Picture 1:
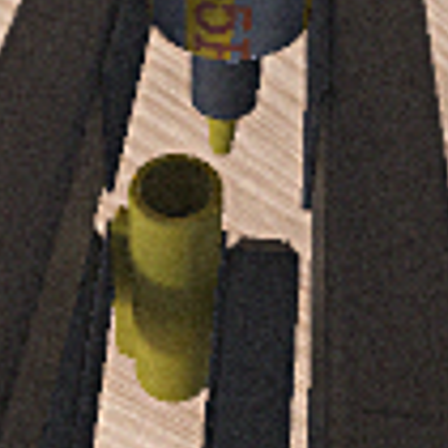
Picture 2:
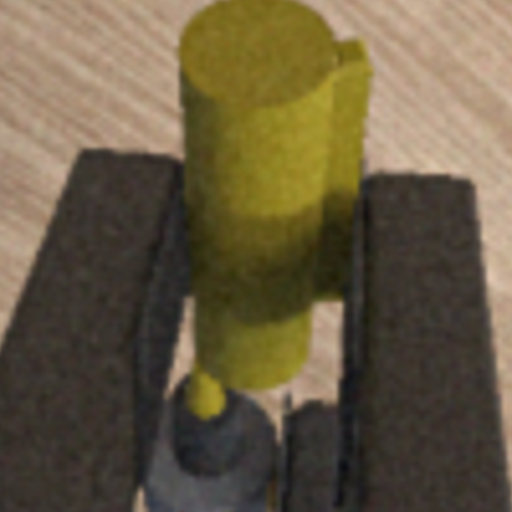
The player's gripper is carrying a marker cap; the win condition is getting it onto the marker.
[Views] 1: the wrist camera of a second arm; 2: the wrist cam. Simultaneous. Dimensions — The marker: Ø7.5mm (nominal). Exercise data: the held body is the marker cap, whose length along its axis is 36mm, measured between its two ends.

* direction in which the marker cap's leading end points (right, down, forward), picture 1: [0.03, -0.74, -0.67]
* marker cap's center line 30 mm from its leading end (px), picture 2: (256, 113)
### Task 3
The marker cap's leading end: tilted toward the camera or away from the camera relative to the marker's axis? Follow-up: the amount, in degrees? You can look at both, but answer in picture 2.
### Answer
toward, 3 deg
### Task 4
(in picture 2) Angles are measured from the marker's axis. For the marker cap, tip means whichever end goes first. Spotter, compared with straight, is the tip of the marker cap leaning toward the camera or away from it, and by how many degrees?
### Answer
Toward the camera, 3°
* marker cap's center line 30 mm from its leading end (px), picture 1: (174, 339)
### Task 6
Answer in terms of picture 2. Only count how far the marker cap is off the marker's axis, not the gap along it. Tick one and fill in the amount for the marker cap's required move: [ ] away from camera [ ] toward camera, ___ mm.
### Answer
Away from camera, 1.2 mm
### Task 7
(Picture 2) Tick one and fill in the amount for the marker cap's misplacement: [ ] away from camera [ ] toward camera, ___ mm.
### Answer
Toward camera, 1.2 mm
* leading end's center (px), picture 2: (251, 343)
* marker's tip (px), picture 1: (221, 148)
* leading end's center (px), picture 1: (176, 188)
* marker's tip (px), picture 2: (203, 364)
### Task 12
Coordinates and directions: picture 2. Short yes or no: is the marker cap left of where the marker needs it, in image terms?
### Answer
No
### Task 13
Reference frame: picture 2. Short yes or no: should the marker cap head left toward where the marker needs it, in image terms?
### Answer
Yes
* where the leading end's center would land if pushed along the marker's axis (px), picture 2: (251, 374)
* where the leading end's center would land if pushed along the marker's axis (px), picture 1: (177, 148)
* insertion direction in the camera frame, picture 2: [0.02, 0.52, 0.86]
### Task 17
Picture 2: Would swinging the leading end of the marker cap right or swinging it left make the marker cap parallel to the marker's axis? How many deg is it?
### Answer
0 deg
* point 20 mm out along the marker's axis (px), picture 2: (196, 245)
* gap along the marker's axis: 6.0 mm
